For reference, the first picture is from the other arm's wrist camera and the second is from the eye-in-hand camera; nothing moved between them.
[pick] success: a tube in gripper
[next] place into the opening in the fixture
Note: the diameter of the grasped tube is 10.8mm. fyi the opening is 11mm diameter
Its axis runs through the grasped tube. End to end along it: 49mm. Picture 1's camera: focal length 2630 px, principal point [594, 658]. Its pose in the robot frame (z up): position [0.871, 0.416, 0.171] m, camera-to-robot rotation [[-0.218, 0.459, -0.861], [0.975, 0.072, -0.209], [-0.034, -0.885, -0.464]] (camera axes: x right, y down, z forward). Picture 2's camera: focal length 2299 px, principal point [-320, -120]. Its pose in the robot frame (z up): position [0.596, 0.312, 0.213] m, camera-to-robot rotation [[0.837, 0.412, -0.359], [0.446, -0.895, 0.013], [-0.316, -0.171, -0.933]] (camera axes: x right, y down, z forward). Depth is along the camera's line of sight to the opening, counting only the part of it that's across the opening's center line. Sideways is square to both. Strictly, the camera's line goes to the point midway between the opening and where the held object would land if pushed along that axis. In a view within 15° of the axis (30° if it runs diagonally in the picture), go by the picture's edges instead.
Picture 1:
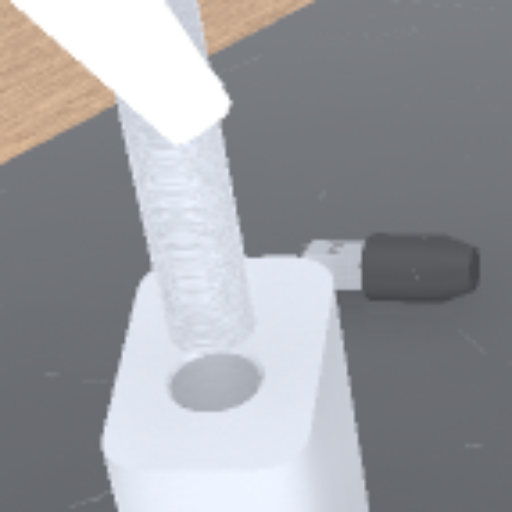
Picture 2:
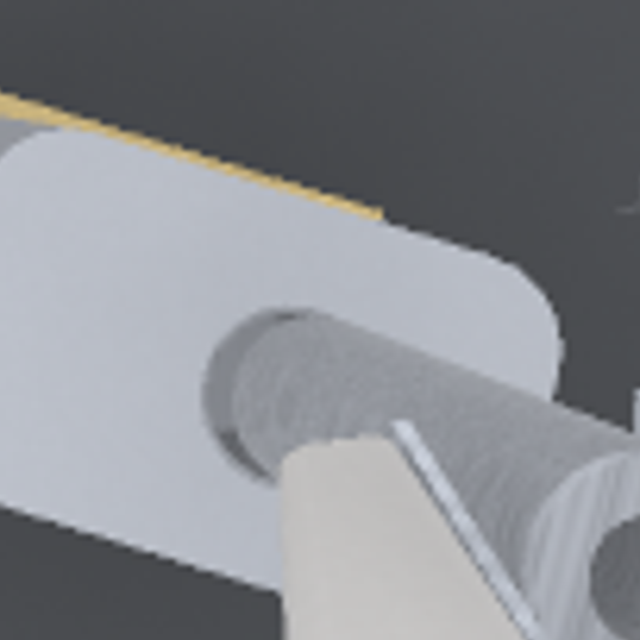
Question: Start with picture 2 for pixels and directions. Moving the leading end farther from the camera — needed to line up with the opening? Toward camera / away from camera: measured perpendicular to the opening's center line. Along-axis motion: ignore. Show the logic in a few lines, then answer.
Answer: Picture 2: leading end at [318, 402], opening at [292, 398]
Picture 1: leading end at [211, 324], opening at [214, 379]
Let g be the gap along the axis, d the offset away from picture 2's camera, and s the offset downward in picture 2
s ≈ -0.5 mm
In picture 2 it looks 1.5 mm out along the axis: 0.29 g + 0.96 d + 0.01 s = 1.5
In picture 1 it looks 6.5 mm out along the axis: 0.76 g - 0.58 d + 0.28 s = 6.5
Solving: g = 8.1 mm, d = -0.9 mm
Final answer: yes
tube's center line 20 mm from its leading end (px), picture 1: [184, 189]
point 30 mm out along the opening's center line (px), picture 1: [174, 179]
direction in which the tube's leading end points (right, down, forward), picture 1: [0.05, 0.68, 0.73]
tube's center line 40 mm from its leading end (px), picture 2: [570, 537]
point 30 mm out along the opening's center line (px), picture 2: [447, 483]
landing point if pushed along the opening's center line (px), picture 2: [284, 384]
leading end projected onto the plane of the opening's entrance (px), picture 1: [221, 374]
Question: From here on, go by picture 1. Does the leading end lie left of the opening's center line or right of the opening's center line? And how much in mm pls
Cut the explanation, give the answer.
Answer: right, 0.9 mm
